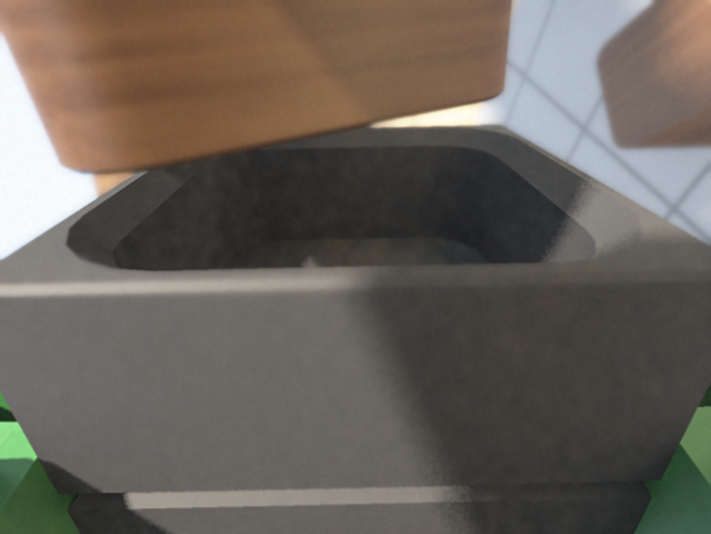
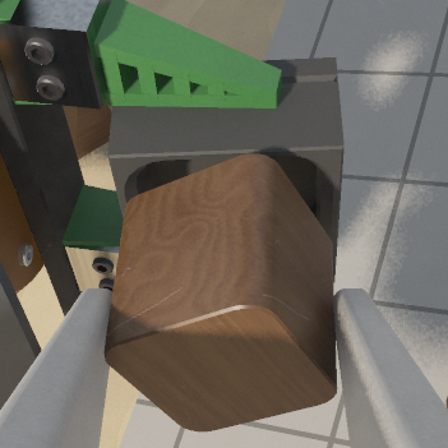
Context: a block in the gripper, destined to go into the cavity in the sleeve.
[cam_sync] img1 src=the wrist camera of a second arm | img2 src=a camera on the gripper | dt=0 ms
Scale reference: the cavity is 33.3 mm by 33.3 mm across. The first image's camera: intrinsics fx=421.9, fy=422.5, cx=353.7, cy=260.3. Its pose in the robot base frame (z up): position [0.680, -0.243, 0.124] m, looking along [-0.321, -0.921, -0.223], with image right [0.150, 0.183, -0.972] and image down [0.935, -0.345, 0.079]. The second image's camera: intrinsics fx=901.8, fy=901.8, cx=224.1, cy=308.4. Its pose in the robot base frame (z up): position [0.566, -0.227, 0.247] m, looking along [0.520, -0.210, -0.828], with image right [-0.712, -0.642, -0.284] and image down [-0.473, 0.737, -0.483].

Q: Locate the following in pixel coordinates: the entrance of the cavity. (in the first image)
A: [352, 167]
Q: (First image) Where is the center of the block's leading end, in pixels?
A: [269, 102]
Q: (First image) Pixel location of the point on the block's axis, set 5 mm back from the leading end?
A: [258, 35]
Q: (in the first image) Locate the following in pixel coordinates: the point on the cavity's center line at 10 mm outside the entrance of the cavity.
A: [349, 43]
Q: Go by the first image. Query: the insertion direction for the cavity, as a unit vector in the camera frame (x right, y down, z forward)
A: [0.02, 0.88, 0.47]
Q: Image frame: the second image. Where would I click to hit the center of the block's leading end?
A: [230, 227]
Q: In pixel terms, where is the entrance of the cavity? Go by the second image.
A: [231, 226]
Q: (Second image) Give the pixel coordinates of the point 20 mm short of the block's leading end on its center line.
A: [225, 318]
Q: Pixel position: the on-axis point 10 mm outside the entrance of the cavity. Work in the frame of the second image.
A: [231, 269]
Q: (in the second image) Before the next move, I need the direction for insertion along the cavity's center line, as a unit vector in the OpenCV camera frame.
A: [0.01, -0.83, 0.55]
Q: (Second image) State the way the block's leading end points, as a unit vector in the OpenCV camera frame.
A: [0.05, -0.80, 0.60]
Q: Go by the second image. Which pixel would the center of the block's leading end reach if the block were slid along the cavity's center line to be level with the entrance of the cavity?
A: [230, 202]
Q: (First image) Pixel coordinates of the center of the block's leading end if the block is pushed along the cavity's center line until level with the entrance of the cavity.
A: [276, 168]
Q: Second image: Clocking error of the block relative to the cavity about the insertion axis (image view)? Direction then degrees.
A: CCW 26 deg
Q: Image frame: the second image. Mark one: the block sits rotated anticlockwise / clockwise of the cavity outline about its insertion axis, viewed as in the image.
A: anticlockwise
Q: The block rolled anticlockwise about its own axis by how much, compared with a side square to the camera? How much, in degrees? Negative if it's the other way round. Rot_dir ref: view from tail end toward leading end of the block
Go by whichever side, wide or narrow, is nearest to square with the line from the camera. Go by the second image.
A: 31
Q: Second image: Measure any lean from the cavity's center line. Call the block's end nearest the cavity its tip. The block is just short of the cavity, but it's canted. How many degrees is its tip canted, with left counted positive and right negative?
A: -2°
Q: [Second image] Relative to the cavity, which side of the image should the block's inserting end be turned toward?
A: Left
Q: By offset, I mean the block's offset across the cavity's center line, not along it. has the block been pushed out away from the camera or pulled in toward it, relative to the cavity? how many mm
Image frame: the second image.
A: pulled in toward the camera, 7 mm
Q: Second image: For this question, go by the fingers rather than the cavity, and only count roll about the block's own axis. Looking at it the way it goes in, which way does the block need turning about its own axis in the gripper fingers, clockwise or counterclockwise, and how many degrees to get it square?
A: 30° clockwise
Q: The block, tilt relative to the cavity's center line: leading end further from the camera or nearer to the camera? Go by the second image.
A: Further
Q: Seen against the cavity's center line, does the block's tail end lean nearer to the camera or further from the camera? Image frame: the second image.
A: Nearer
